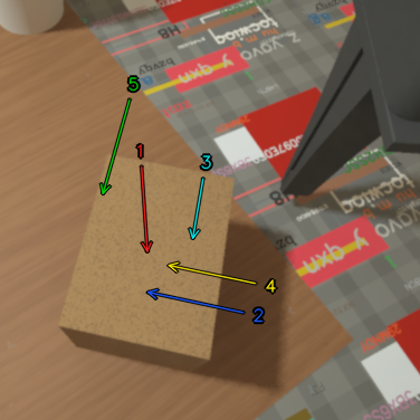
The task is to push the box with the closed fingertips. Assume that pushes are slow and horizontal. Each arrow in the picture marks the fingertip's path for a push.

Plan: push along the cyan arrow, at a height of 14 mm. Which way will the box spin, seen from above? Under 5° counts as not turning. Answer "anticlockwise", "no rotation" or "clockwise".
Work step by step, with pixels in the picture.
The push goes from [203, 178] to [192, 238].
In the picture, it goes mostly down.
The center of mass is at [150, 267]. Projected to the push's height, it's at [149, 277].
The push's line passes right of the center of mass.
Pushing down, right of the center of mass, turns it clockwise.
Answer: clockwise
